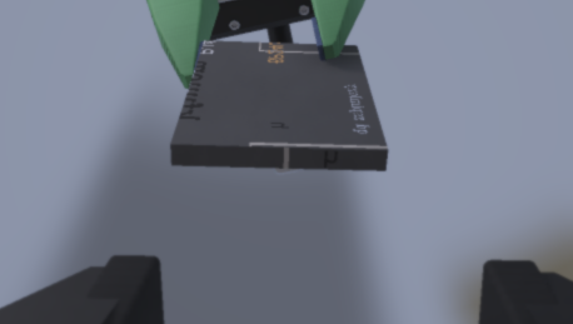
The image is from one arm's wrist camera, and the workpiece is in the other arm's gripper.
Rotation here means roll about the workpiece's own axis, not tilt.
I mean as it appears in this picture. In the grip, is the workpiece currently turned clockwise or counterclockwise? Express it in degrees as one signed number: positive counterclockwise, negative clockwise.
-14
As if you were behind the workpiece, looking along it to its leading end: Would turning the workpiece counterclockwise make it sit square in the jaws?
No
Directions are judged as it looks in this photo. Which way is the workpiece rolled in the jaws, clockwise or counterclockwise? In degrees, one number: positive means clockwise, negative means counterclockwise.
14
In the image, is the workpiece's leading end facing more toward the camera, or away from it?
Toward
